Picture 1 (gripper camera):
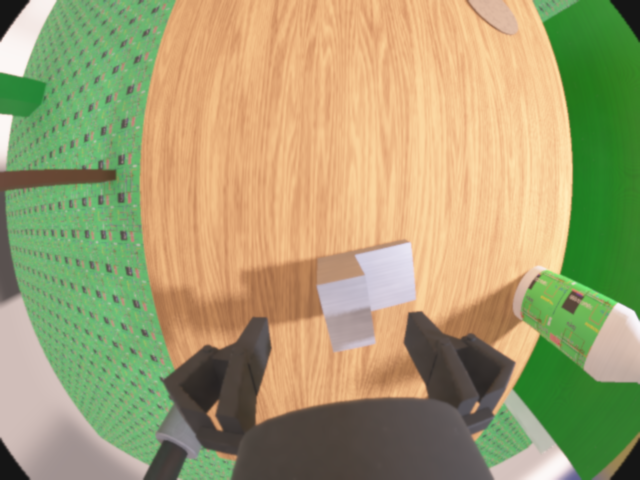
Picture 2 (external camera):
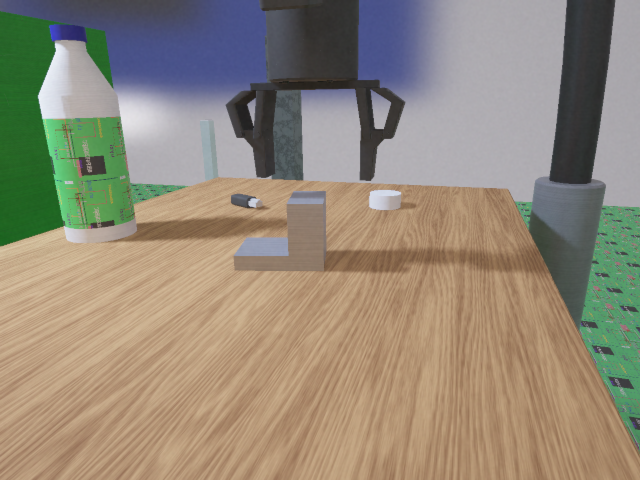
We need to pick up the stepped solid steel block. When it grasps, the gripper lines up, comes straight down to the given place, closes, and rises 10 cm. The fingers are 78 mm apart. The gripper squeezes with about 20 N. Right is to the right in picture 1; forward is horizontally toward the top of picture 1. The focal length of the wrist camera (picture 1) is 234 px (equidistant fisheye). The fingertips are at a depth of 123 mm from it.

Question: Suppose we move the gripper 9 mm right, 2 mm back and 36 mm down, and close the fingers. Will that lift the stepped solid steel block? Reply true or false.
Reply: true
